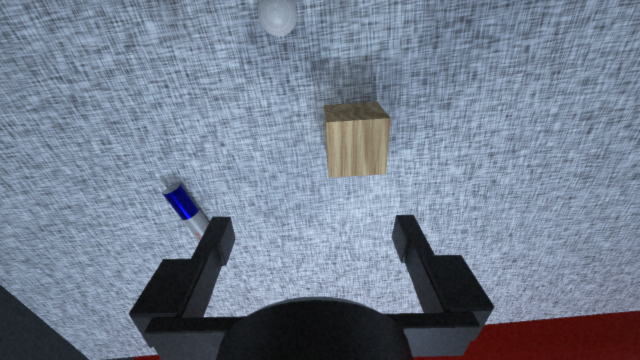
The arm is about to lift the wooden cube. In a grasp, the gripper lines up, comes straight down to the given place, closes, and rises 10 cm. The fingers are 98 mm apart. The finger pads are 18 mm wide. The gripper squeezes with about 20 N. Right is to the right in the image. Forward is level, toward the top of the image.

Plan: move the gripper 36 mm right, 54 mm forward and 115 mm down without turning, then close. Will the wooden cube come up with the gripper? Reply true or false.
false
